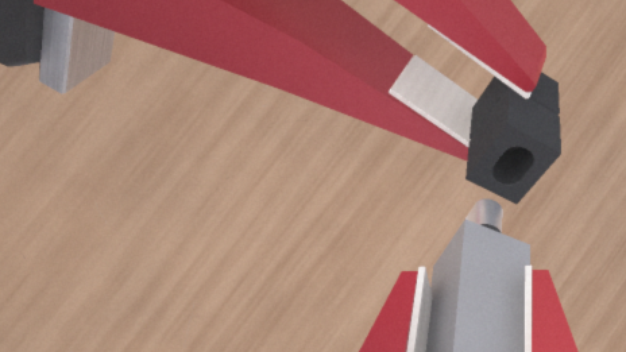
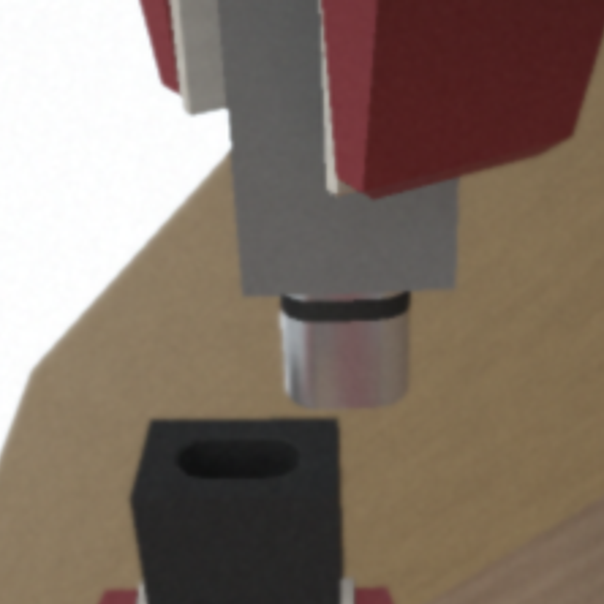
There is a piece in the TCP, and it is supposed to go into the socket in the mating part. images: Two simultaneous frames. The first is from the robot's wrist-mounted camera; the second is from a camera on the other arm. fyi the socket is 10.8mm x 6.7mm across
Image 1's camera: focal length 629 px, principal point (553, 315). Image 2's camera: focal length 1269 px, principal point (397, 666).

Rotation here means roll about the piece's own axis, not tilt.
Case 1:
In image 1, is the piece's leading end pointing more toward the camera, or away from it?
away
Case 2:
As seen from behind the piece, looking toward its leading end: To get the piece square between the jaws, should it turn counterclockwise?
yes
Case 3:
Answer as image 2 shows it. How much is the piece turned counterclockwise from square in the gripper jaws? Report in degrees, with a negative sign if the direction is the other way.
-31
